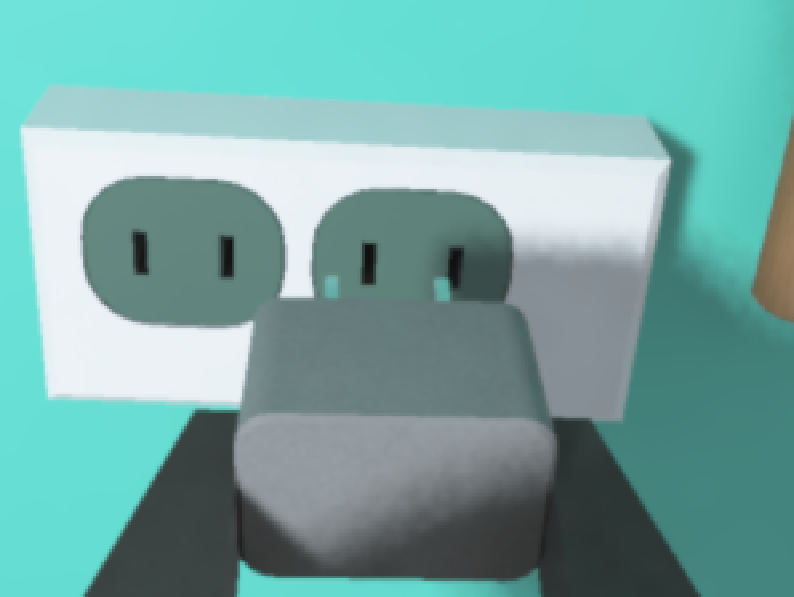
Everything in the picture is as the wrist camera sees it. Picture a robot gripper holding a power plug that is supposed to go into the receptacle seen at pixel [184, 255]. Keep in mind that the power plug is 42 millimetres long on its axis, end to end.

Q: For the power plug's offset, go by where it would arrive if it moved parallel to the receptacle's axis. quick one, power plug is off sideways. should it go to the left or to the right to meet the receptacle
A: to the left
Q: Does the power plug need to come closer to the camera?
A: No.
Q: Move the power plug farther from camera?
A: Yes
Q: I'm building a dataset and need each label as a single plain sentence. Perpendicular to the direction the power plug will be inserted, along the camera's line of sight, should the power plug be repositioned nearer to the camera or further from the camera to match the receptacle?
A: It should be repositioned further from the camera.
